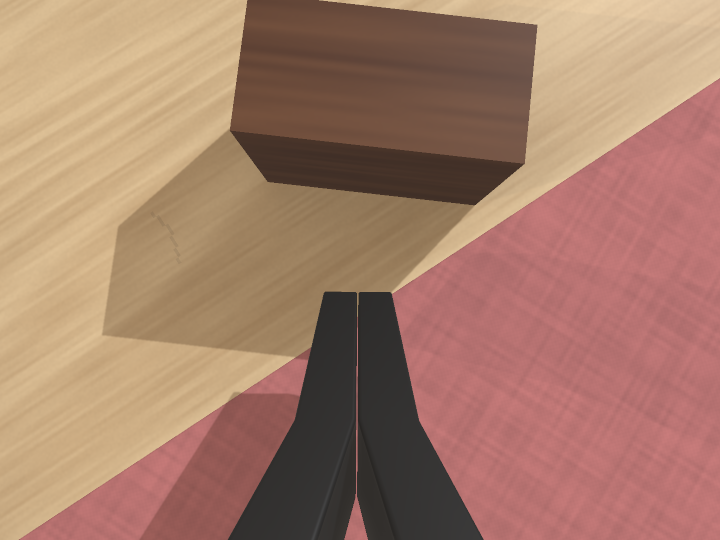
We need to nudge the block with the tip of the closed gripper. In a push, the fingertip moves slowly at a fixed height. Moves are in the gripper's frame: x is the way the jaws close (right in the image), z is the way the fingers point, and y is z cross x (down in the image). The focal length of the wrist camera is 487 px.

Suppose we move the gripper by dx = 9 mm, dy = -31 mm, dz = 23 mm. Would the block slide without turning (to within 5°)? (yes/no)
no

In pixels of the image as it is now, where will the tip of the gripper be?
(408, 123)

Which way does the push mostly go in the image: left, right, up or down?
up

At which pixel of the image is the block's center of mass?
(380, 116)

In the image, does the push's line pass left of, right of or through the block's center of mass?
Right of it

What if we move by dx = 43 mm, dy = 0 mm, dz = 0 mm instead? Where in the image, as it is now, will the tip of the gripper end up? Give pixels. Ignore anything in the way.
(592, 332)

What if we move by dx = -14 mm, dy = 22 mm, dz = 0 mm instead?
(286, 411)

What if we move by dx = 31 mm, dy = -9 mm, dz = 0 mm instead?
(537, 291)
